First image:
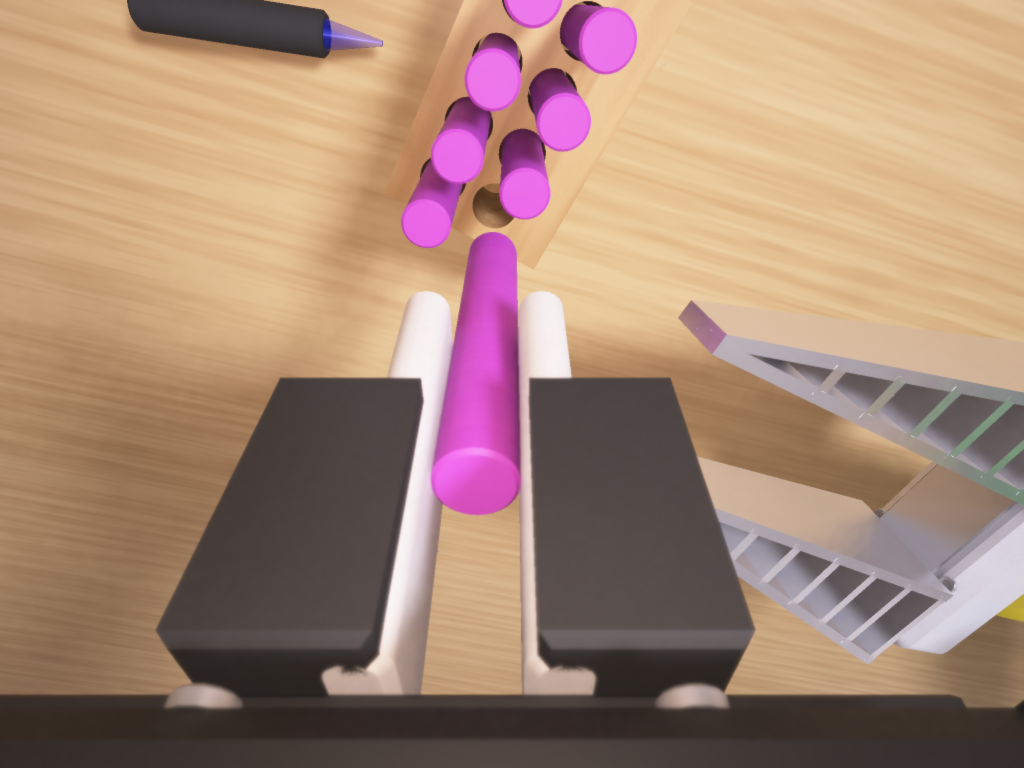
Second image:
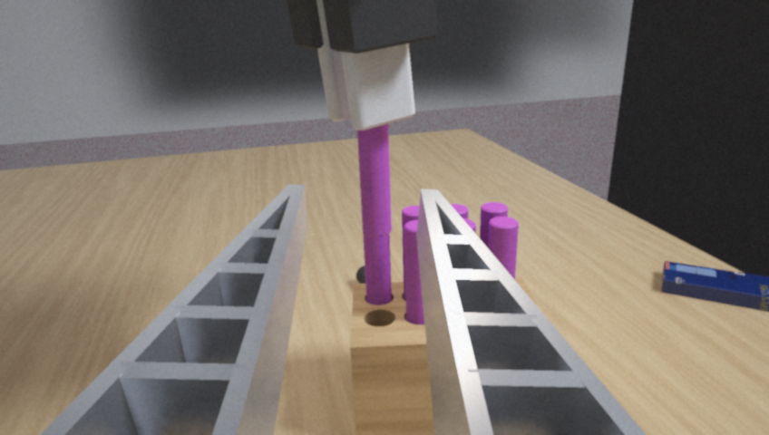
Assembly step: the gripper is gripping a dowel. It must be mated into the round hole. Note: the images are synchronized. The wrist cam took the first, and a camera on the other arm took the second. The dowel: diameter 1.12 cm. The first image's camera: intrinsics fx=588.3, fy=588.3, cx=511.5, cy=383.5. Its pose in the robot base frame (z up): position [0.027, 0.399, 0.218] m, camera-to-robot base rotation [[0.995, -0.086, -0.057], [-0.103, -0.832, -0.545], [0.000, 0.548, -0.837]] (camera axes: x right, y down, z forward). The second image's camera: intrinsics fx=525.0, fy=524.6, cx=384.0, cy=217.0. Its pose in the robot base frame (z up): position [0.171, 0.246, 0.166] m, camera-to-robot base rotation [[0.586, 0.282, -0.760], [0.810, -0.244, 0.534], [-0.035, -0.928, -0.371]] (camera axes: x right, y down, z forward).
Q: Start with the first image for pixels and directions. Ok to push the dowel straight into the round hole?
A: Yes. It's lined up and straight, so guide it straight in.
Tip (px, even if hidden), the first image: (493, 254)
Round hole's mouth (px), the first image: (494, 206)
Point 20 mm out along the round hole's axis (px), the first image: (493, 229)
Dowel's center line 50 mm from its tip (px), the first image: (484, 366)
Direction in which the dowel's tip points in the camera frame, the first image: [0.00, -0.55, 0.84]
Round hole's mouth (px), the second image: (379, 317)
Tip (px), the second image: (377, 231)
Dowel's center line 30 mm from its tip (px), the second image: (373, 155)
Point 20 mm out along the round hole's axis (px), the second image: (377, 274)
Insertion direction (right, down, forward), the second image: [0.03, 0.93, 0.37]
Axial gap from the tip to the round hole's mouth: 39 mm
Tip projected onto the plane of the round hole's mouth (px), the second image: (380, 318)
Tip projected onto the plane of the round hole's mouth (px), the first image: (496, 205)
